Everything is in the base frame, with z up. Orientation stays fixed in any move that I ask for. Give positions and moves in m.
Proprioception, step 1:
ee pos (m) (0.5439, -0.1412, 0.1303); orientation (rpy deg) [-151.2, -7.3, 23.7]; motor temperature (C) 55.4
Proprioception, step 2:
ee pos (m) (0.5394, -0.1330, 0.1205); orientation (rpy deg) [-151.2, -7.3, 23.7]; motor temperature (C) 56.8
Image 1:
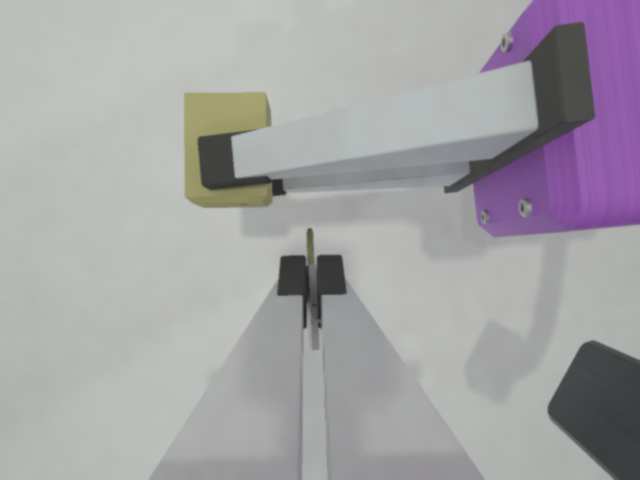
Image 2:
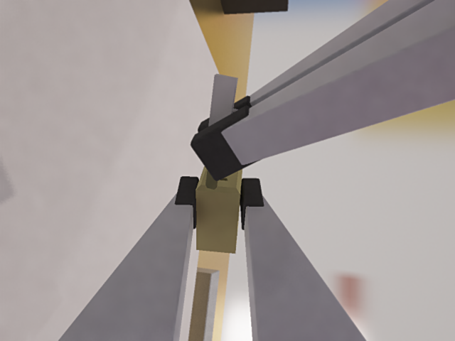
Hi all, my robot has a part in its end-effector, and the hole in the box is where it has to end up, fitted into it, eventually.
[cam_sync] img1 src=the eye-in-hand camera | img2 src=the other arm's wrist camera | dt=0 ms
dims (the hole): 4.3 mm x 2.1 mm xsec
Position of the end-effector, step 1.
(0.5439, -0.1412, 0.1303)
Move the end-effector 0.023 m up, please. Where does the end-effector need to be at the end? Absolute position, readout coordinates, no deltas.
(0.5394, -0.1330, 0.1435)
